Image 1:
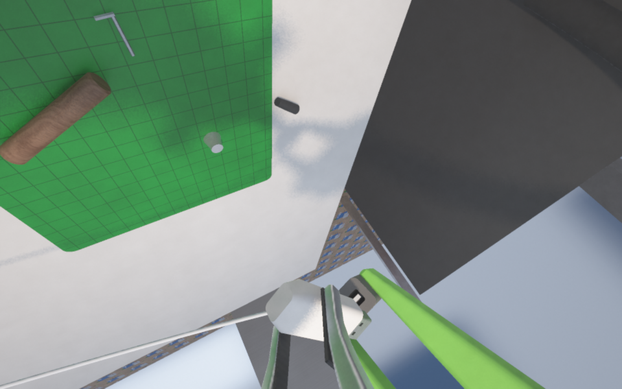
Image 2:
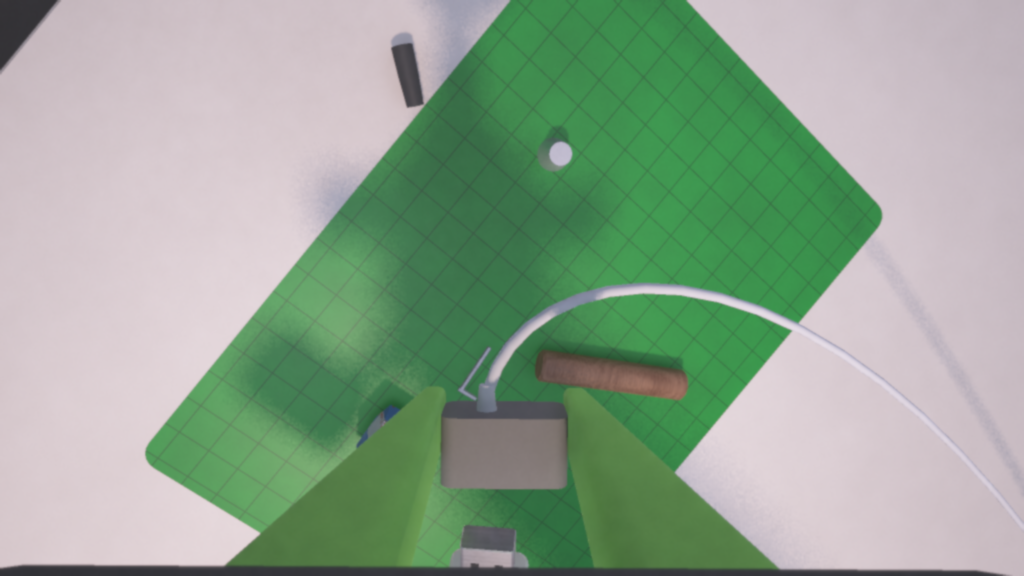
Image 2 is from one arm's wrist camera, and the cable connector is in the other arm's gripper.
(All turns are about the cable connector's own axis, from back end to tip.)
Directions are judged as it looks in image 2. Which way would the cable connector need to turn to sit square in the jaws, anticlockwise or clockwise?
Anticlockwise

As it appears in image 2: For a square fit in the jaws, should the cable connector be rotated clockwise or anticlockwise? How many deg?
12.7° anticlockwise

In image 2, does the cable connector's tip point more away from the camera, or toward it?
Toward
